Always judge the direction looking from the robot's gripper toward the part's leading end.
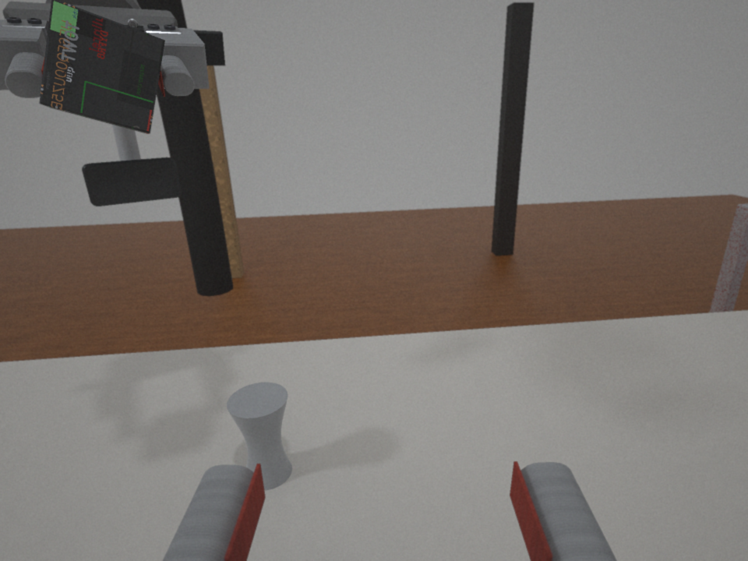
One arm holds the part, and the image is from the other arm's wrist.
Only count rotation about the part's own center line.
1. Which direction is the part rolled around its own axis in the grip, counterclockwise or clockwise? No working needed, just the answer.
counterclockwise
